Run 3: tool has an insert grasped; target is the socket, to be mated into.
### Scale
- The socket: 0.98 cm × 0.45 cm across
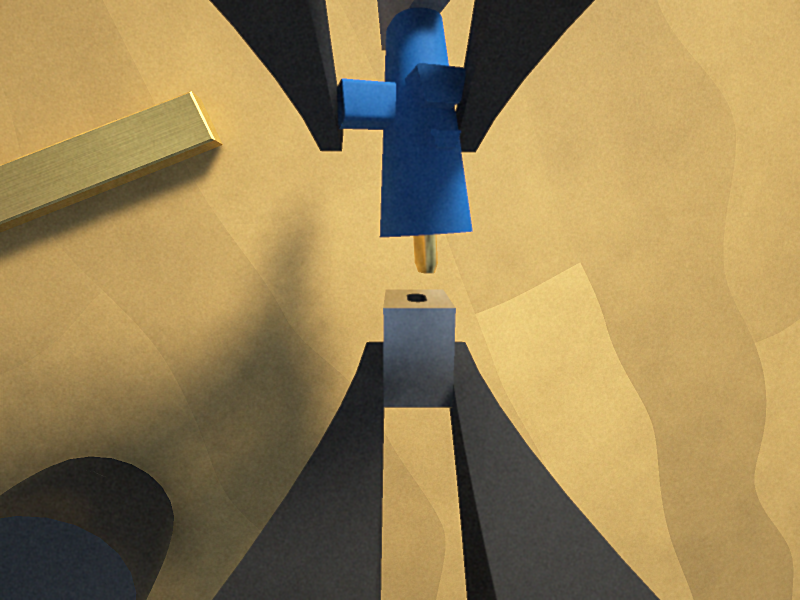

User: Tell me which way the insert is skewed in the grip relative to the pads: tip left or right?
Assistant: right
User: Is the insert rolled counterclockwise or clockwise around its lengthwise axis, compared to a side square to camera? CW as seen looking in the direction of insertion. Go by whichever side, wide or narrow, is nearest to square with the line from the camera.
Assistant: counterclockwise
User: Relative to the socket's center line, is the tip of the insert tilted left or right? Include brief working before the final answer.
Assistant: Tip at (426, 272)
50 mm back along its center line: (414, 44)
If it were straight, that would be at (430, 40)
The difference has a component of 16.1 px left
At about 4.65 px/mm, that's 16.1 / 4.65 = 3.5 mm
Its tail end leans asin(3.5 / 50) = 4° that way, so its tip points right
Answer: right
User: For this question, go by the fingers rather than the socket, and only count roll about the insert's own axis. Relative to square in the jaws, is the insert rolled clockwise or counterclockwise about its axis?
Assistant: counterclockwise
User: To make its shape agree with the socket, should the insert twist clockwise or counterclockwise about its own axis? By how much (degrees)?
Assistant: clockwise, 21°
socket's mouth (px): (416, 297)
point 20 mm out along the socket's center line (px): (417, 215)
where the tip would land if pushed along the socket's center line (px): (425, 298)
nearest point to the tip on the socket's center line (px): (417, 271)
